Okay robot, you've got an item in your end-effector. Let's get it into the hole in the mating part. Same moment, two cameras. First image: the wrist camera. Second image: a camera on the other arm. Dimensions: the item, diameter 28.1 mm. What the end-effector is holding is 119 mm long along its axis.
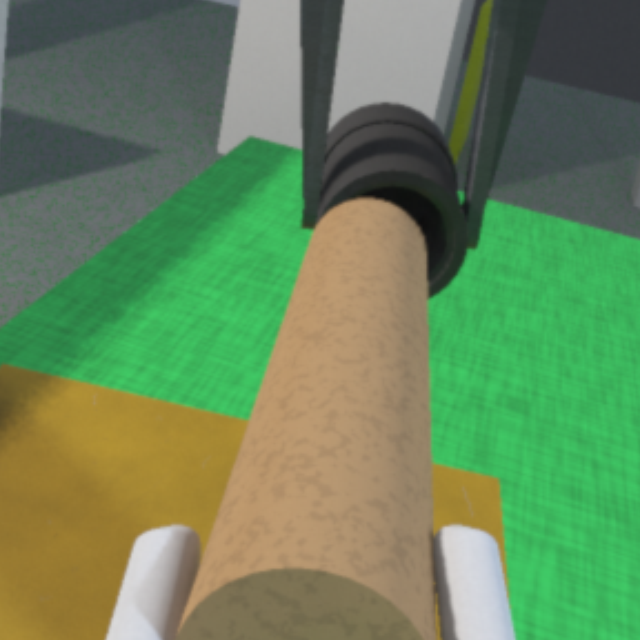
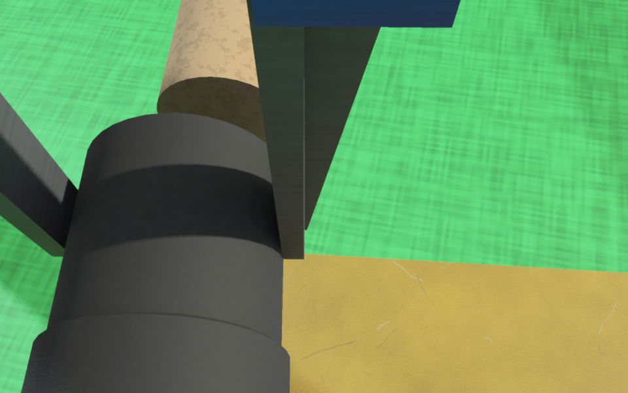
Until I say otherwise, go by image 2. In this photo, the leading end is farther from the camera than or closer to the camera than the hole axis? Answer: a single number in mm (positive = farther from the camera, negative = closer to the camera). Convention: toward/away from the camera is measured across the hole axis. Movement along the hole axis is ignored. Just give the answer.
-2.8

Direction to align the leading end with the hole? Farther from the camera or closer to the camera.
farther

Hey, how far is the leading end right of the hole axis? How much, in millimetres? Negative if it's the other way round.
6.2

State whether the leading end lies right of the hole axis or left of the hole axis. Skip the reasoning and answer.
right

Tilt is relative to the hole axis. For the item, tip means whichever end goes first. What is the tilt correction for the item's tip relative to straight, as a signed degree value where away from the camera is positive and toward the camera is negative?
-5°

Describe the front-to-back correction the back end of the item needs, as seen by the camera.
Leaning away from the camera
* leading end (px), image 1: [367, 254]
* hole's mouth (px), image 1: [392, 241]
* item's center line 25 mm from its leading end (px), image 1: [360, 299]
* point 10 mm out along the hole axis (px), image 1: [393, 258]
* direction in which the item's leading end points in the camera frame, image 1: [0.07, -0.21, 0.97]
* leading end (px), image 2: [224, 119]
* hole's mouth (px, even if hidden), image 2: [188, 173]
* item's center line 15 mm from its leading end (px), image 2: [234, 63]
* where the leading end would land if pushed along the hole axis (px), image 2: [220, 169]
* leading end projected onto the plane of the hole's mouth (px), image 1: [366, 232]

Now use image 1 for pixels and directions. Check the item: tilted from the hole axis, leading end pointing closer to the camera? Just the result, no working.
no

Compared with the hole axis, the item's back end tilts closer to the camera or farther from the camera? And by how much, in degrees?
5° closer
